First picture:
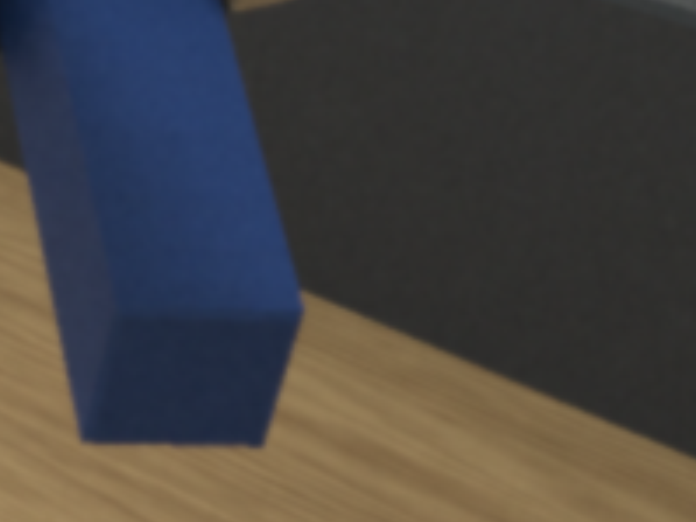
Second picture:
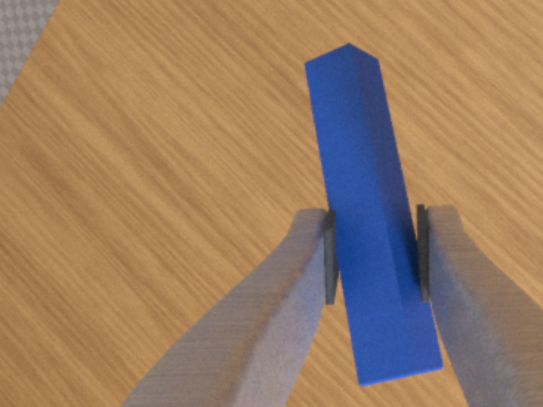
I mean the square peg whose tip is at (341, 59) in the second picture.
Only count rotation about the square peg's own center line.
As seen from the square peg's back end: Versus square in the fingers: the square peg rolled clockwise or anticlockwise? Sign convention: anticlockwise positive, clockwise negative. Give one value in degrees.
29
